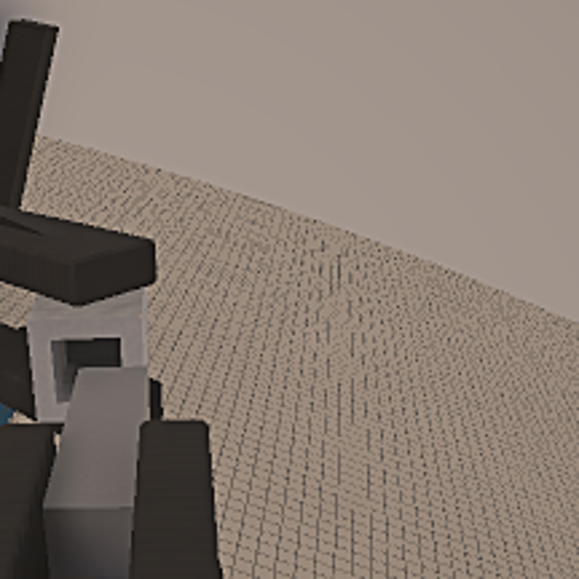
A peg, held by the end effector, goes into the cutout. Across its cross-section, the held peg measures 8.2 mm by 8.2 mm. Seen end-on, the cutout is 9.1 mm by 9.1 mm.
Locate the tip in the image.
(115, 398)
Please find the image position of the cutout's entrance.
(87, 370)
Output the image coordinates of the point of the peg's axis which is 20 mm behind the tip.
(101, 481)
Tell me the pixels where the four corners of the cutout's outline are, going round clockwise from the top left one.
(50, 340), (119, 337), (123, 400), (56, 402)
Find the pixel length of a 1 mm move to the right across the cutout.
7.6
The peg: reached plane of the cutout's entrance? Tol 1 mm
No
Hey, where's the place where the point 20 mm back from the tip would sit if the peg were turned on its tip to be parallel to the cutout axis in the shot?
(104, 481)
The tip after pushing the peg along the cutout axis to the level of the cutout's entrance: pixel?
(119, 364)
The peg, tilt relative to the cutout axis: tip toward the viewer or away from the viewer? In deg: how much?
0°
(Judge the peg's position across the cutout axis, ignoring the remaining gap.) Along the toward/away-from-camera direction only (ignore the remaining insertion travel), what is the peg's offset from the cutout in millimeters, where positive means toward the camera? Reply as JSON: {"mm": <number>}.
{"mm": 1.6}
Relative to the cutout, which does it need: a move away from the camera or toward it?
away
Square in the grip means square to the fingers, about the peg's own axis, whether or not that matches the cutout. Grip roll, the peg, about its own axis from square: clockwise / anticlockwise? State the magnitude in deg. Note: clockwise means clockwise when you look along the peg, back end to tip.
0°
